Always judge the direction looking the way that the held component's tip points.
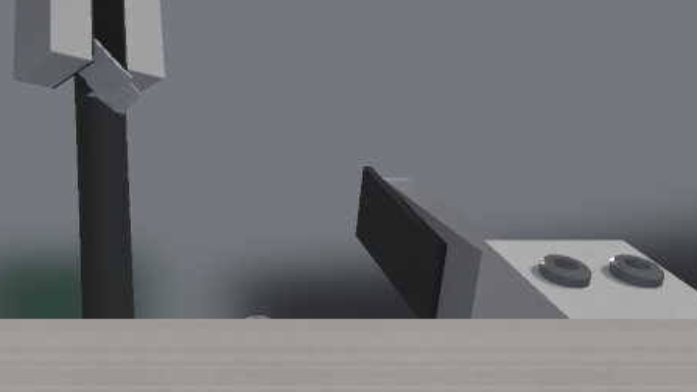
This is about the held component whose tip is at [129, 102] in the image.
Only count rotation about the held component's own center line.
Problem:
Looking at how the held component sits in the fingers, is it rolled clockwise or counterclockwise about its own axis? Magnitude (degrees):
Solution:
23° counterclockwise
